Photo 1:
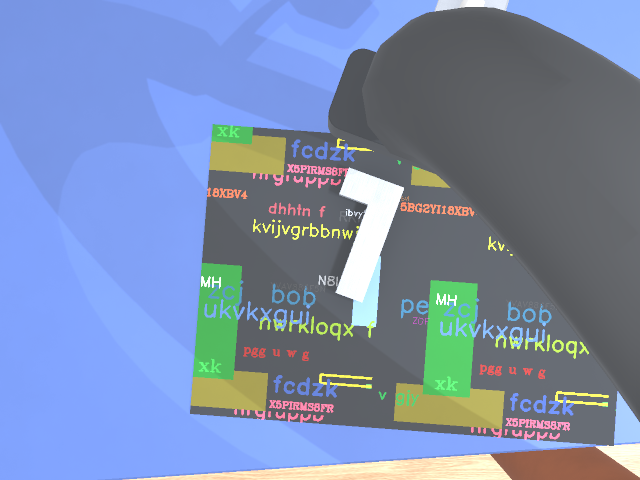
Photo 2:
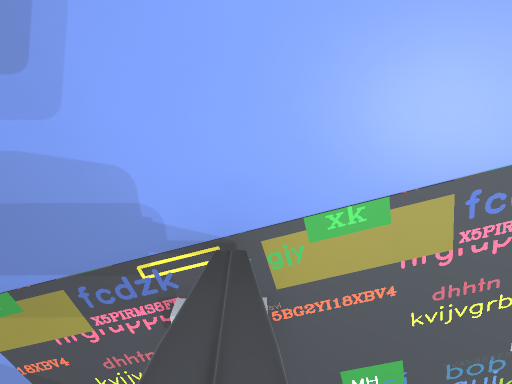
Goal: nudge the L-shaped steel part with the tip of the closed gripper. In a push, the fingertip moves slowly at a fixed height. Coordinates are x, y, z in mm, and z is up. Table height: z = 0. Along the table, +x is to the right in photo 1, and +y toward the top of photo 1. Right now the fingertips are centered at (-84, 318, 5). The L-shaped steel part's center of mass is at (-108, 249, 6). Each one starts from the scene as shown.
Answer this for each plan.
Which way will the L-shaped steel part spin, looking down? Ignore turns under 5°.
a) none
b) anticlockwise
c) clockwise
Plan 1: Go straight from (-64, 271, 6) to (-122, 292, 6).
b
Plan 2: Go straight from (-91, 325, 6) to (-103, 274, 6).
a
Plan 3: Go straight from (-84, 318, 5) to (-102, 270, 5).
a
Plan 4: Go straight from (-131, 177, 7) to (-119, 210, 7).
a
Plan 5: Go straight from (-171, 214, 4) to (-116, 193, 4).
b
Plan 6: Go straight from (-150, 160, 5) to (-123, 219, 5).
a
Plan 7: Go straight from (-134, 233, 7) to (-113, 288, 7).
c
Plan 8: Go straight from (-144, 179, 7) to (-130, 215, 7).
a
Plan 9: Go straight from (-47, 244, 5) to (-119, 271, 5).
b
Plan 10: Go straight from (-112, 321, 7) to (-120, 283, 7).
b
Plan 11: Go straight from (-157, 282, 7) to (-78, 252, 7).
c
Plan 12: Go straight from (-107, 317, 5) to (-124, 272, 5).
b
